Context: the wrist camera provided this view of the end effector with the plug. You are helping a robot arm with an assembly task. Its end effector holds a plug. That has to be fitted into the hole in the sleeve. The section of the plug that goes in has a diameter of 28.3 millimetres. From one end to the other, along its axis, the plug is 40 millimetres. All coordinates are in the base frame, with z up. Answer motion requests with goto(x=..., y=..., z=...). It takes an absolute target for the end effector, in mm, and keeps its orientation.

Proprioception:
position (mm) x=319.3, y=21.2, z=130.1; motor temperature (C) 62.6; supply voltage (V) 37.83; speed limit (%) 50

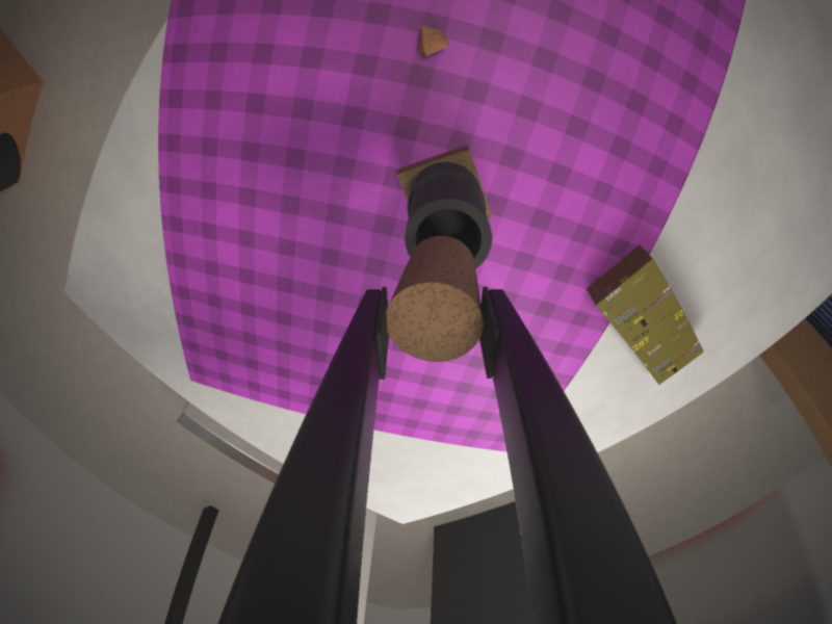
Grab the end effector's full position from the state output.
x=319.3, y=21.2, z=130.1

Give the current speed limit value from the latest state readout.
50%
